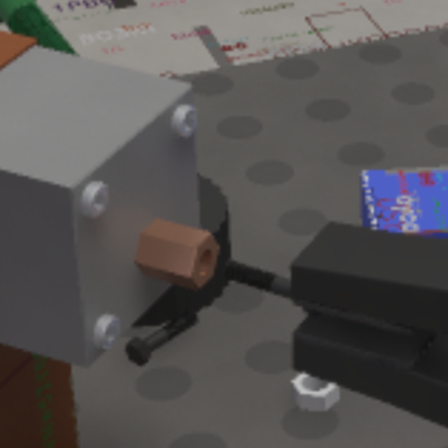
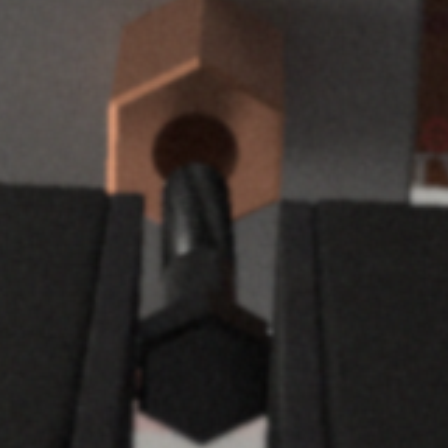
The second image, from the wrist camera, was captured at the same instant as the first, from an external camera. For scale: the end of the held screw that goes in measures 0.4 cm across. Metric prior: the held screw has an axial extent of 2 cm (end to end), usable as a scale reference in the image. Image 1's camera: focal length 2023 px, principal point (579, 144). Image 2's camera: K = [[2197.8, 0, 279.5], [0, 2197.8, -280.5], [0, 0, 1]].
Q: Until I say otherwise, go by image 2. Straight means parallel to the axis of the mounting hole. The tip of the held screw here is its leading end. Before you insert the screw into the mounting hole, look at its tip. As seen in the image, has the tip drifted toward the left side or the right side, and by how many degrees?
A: The left side, 3 degrees

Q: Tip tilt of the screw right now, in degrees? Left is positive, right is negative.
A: +3°
